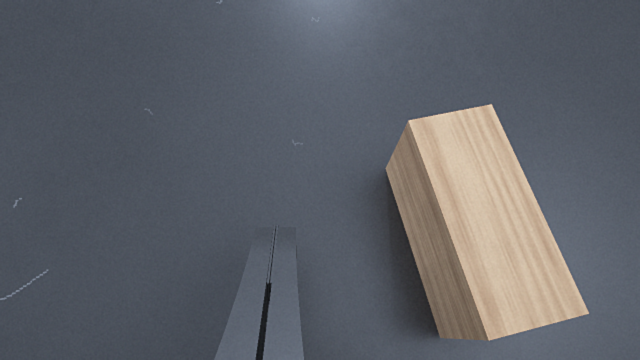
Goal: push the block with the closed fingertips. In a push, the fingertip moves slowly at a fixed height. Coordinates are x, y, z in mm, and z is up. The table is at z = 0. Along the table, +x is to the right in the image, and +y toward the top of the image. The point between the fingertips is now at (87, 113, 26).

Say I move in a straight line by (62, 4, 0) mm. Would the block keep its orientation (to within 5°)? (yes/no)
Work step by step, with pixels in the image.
The push goes from (276, 234) to (461, 222).
In the image, it goes mostly right.
The center of mass is at (465, 225). Projected to the push's height, it's at (472, 220).
The push's line passes through the center of mass.
Pushing right, through the center of mass, slides it with almost no turn.
Answer: yes

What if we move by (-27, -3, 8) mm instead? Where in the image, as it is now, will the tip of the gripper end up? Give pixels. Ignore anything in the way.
(186, 237)
